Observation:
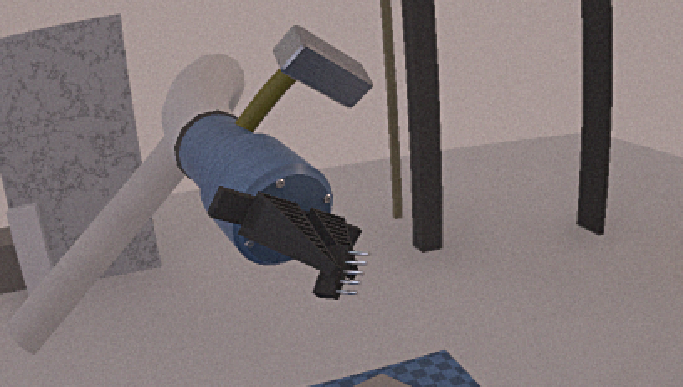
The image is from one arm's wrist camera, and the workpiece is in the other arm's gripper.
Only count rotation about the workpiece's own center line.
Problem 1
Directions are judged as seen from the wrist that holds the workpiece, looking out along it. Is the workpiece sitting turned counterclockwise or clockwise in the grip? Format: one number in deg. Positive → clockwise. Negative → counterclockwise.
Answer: -17.9
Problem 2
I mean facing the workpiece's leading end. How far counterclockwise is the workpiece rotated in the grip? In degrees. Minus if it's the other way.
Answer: -17.9
